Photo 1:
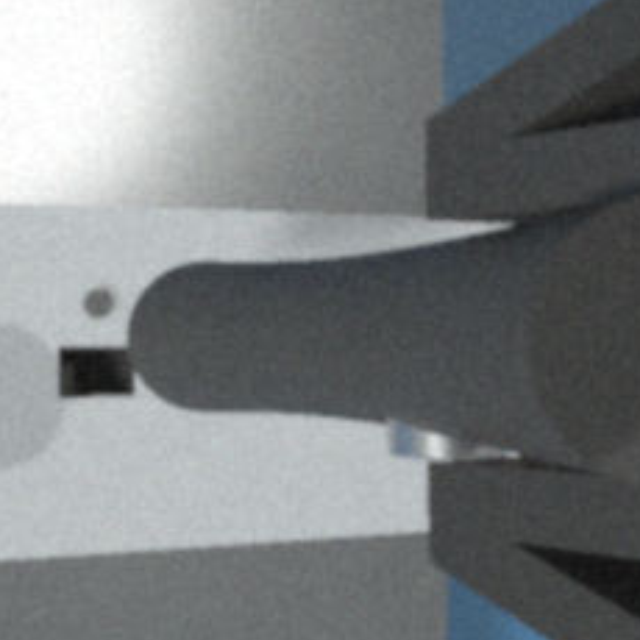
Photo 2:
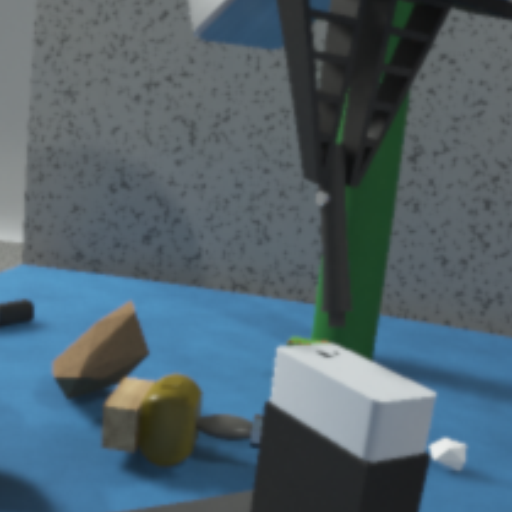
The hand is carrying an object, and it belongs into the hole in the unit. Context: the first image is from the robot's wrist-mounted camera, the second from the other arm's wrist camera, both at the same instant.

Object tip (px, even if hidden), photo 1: (185, 336)
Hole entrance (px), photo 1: (97, 371)
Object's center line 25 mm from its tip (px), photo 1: (326, 337)
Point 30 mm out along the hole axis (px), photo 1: (366, 378)
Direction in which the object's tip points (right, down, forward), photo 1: [-0.21, 0.00, 0.98]
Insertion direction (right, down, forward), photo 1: [-0.44, 0.00, 0.90]
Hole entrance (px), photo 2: (324, 354)
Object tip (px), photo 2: (337, 327)
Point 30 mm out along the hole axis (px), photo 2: (337, 257)
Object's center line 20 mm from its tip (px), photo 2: (335, 260)
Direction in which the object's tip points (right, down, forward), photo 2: [0.04, 0.99, 0.13]
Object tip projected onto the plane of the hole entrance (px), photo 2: (333, 355)
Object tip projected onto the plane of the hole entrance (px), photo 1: (117, 337)
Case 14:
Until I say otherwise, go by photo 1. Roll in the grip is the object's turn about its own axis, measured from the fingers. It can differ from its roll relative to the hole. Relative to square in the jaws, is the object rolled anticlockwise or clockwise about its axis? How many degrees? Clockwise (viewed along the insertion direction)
Clockwise, 0.1 degrees
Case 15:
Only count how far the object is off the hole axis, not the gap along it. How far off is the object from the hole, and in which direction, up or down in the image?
2 mm up
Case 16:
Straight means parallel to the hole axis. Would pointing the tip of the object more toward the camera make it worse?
No
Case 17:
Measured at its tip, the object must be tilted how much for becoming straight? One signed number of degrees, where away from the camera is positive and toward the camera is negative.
-14.2°
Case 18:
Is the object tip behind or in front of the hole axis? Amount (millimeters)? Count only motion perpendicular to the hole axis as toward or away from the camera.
Behind, 2 mm
